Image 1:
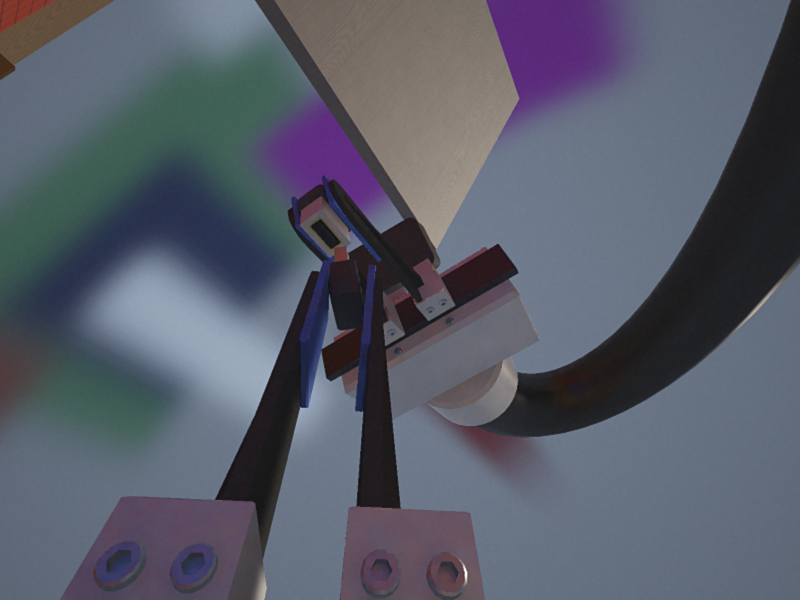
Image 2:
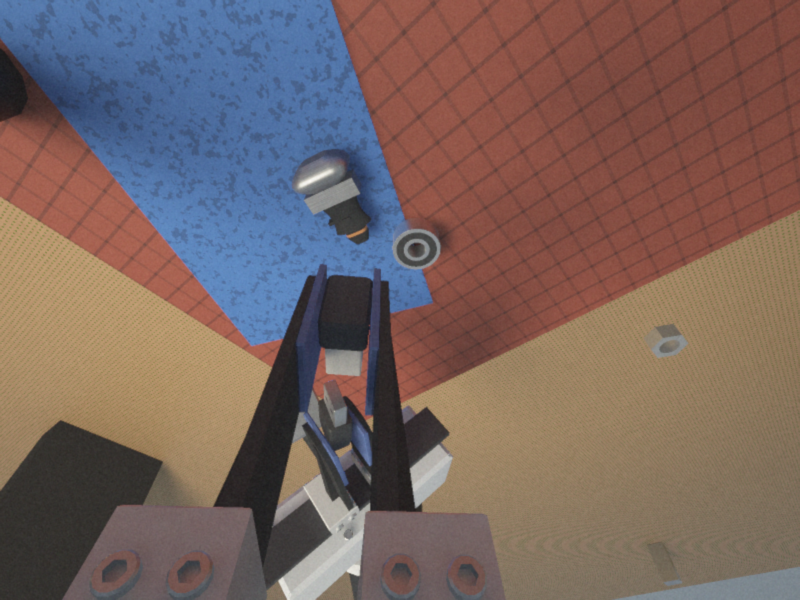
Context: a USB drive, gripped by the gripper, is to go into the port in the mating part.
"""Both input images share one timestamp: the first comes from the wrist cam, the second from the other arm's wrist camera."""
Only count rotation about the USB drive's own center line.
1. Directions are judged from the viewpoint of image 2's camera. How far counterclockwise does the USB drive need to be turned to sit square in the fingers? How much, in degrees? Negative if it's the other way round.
13
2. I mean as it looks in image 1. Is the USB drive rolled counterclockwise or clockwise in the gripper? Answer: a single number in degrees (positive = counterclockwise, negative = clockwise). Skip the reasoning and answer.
13
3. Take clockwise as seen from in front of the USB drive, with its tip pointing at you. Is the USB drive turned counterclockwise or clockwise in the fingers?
Clockwise
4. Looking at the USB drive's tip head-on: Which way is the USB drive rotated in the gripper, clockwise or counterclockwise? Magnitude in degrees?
Clockwise, 13°
